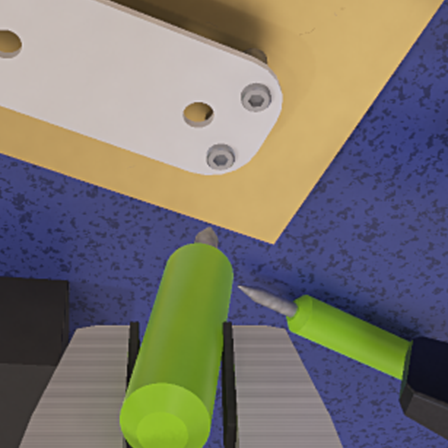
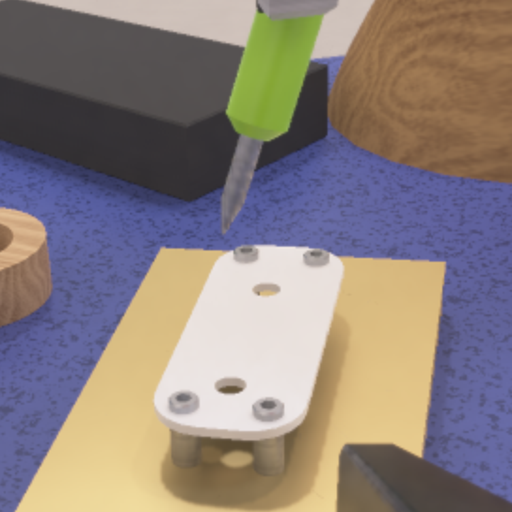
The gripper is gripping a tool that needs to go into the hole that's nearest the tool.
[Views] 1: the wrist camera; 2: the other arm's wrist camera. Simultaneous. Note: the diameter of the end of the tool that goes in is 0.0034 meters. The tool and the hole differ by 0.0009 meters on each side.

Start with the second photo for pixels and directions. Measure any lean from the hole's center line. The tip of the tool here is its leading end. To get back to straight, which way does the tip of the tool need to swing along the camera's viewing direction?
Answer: Away from the camera

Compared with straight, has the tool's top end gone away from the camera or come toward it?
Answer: Away

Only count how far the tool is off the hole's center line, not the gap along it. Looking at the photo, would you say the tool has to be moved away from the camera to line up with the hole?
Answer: Yes

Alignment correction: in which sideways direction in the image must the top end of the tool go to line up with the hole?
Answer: Left
